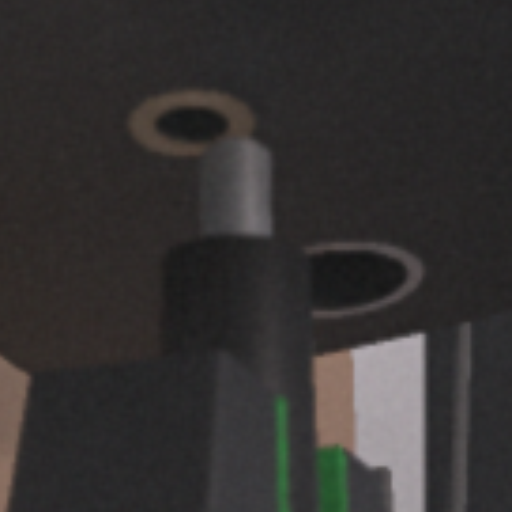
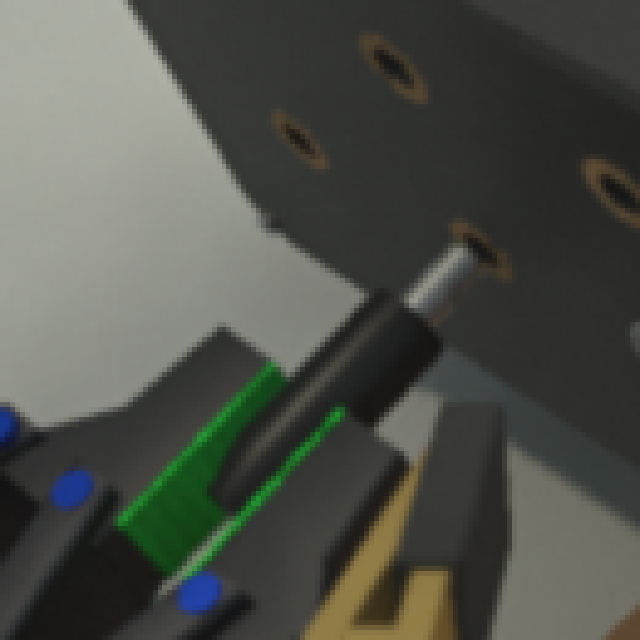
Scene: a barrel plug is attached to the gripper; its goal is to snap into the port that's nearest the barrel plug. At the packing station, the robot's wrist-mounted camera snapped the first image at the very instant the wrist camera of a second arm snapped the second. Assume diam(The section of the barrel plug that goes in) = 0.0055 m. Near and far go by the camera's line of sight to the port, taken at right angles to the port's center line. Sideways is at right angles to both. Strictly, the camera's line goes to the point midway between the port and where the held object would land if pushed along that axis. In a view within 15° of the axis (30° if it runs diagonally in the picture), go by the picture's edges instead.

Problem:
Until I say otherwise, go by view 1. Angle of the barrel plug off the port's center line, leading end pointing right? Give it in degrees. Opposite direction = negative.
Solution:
2
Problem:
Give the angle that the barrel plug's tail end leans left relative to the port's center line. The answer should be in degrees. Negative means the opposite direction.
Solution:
2
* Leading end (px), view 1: (234, 148)
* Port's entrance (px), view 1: (191, 124)
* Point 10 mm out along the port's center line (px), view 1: (193, 228)
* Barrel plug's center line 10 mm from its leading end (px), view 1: (235, 254)
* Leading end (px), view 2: (471, 254)
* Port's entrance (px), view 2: (481, 250)
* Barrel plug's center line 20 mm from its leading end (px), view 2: (357, 376)
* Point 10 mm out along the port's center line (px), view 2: (426, 308)
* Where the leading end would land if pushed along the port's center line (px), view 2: (483, 241)
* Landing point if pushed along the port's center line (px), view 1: (233, 125)
